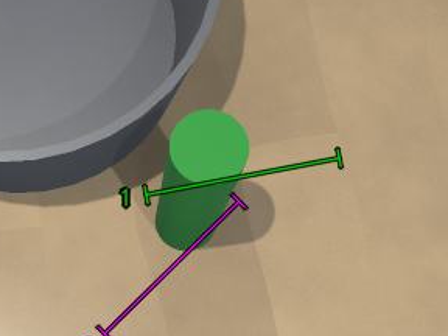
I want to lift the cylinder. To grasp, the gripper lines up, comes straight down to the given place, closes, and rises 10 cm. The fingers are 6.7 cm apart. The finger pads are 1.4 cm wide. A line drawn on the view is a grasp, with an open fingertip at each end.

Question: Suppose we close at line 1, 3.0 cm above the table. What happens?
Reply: It's held firmly, and lifts cleanly.
